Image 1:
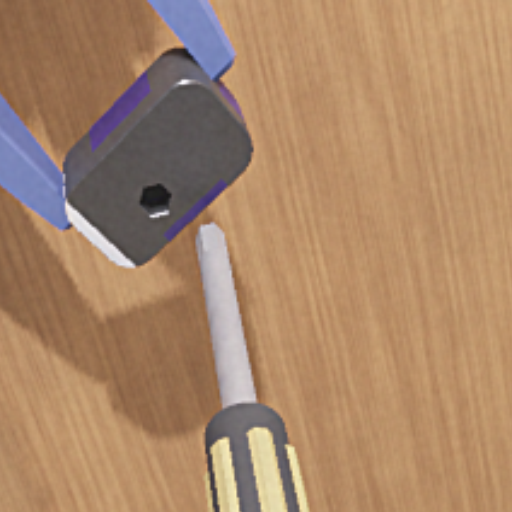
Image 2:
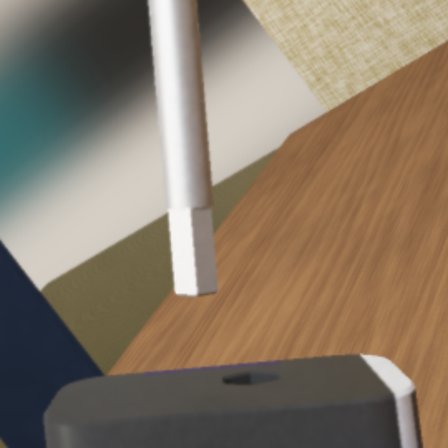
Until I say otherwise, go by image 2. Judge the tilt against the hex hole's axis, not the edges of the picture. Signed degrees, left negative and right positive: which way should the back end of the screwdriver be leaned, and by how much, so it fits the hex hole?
-2°
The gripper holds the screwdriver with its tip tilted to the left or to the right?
The tip is tilted to the left.
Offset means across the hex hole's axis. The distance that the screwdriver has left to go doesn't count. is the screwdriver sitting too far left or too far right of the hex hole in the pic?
too far left
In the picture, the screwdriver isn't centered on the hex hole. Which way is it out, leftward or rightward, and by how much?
Leftward, 4.8 mm
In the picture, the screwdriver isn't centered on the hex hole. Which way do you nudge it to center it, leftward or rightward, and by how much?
Rightward, 4.8 mm
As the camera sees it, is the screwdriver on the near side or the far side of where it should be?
the far side
